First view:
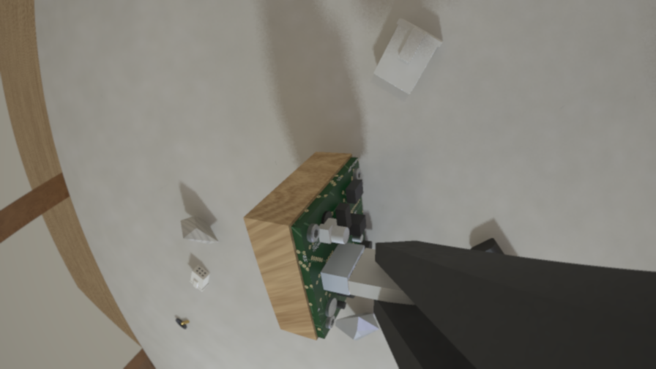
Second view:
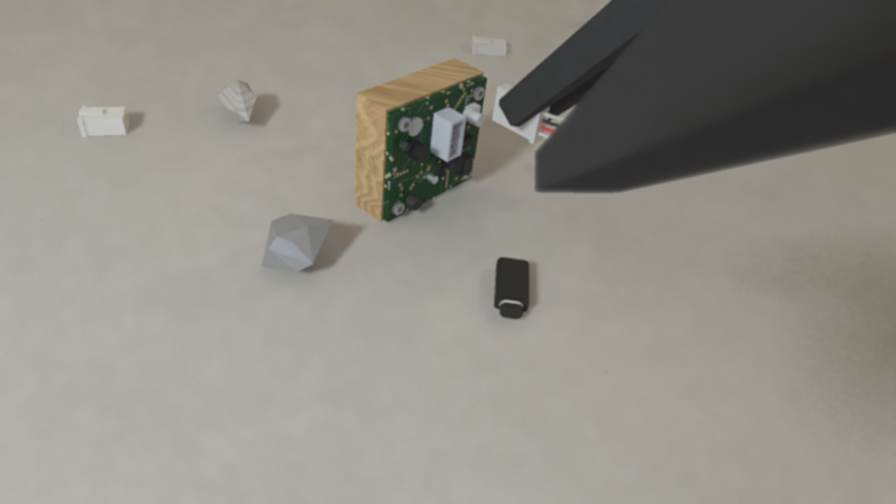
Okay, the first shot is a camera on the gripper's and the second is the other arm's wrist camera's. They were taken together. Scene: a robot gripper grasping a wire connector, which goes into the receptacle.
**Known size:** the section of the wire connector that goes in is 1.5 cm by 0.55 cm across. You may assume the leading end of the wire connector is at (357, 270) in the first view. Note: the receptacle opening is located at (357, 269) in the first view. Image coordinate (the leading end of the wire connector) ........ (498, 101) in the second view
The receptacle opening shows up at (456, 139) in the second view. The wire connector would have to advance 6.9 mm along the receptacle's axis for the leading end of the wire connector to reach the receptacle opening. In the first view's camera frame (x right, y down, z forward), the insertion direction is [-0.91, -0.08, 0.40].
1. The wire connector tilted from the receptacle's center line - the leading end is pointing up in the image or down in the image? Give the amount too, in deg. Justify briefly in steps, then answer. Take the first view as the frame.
Leading end at (357, 270)
10 mm back along its center line: (389, 275)
If it were straight, that would be at (389, 275)
The difference has a component of 0.0 px down in the image
At about 3.45 px/mm, that's 0.0 / 3.45 = 0.0 mm
Its back end leans asin(0.0 / 10) = 0° that way
Final answer: 0 degrees
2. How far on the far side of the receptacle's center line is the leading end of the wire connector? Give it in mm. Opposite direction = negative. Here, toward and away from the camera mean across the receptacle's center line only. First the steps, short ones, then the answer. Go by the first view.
The first view: leading end at (357, 270), receptacle at (357, 269)
The second view: leading end at (498, 101), receptacle at (456, 139)
Let g be the gap along the axis, d the offset away from the first view's camera, and s the offset downward in the first view
s ≈ 0.2 mm
In the first view it looks 0.1 mm out along the axis: 0.96 g + 0.29 d = 0.1
In the second view it looks -22.0 mm across the axis (down is positive): 0.99 d - 0.14 s = -22.0
Solving: g = 6.8 mm, d = -22.2 mm
Final answer: -22.2
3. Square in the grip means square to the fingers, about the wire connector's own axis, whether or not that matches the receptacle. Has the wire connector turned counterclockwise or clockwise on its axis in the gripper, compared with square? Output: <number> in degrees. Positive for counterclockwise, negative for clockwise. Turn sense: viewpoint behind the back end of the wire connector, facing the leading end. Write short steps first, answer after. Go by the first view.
Across its leading end, its midline runs from (348, 287) to (365, 254)
Square in the fingers, that would run from (348, 277) to (365, 263)
So it's rolled about 26° counterclockwise
Final answer: 26
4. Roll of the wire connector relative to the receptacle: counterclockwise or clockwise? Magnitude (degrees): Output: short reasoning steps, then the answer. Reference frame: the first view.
Across its leading end, its midline runs from (348, 287) to (365, 254)
Matched to the receptacle, that would run from (348, 287) to (365, 254)
So it's rolled about 0°
Final answer: 0 degrees
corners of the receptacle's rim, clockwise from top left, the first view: (363, 250), (364, 262), (350, 290), (348, 278)
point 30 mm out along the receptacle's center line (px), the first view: (438, 282)
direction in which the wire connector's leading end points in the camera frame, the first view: [-0.91, -0.08, 0.40]
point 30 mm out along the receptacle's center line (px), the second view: (512, 171)
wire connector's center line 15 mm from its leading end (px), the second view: (527, 116)
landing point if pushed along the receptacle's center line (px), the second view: (486, 94)
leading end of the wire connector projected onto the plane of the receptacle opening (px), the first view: (335, 266)
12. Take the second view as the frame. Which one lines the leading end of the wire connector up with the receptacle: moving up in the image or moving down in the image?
down
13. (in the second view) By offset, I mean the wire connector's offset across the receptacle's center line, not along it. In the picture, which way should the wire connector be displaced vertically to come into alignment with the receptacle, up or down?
Down
